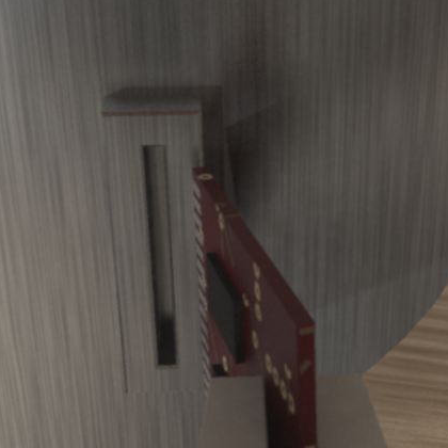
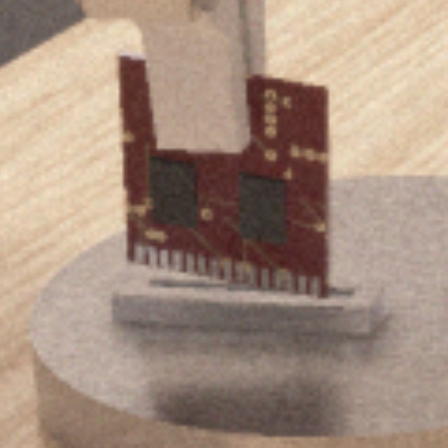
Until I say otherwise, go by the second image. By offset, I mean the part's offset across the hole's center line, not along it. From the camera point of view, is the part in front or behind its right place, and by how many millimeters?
In front, 4.8 mm
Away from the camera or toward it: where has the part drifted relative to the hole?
Toward it
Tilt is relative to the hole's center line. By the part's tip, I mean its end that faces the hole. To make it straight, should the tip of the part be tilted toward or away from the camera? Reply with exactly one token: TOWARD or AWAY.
TOWARD
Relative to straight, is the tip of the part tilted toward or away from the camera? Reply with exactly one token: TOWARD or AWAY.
AWAY
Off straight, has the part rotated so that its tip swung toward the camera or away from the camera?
Away from the camera
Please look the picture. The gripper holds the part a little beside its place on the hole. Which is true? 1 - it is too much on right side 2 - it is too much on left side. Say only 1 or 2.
2
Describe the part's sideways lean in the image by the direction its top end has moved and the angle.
Right, 2.7°
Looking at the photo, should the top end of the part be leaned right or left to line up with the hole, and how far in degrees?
Left, 2.7°
